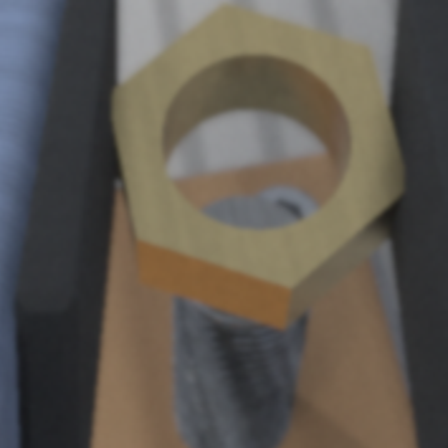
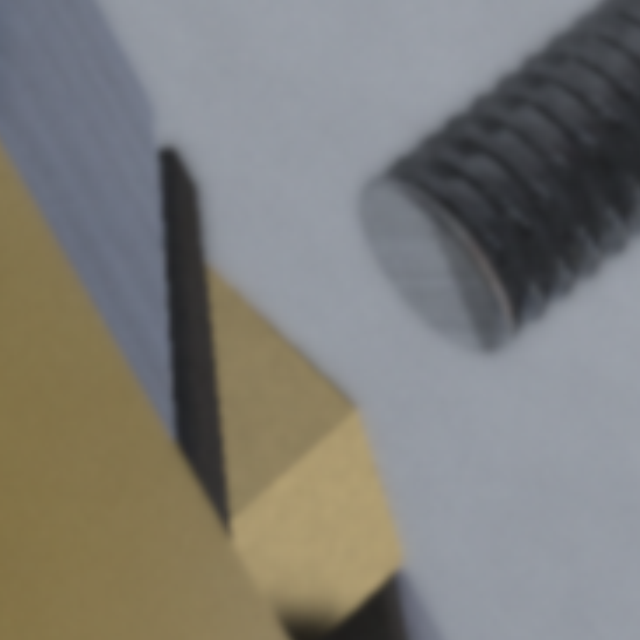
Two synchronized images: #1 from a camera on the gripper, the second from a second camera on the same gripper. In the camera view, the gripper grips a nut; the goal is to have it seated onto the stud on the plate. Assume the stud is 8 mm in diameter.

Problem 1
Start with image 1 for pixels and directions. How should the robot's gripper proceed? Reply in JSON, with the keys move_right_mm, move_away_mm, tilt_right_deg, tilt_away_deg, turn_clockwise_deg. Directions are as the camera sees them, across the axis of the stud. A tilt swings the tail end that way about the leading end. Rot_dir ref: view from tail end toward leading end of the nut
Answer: {"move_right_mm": 0.0, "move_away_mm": 0.0, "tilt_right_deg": 0, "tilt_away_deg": 5, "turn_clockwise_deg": 0}
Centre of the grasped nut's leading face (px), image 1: (251, 192)
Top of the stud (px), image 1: (245, 257)
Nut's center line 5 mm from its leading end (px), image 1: (255, 154)
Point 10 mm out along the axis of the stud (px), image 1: (252, 173)
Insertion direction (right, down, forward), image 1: [0.01, 0.50, 0.86]
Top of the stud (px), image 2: (426, 272)
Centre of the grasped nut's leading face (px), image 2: (256, 406)
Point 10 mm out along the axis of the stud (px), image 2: (212, 440)
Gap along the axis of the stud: 8.0 mm
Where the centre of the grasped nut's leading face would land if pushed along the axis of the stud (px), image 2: (427, 272)
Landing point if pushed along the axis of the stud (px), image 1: (245, 257)
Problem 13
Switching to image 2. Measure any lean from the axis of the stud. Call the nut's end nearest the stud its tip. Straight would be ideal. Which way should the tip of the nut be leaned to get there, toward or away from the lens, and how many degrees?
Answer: Toward the lens, 5°
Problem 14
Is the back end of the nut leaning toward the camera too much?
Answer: Yes
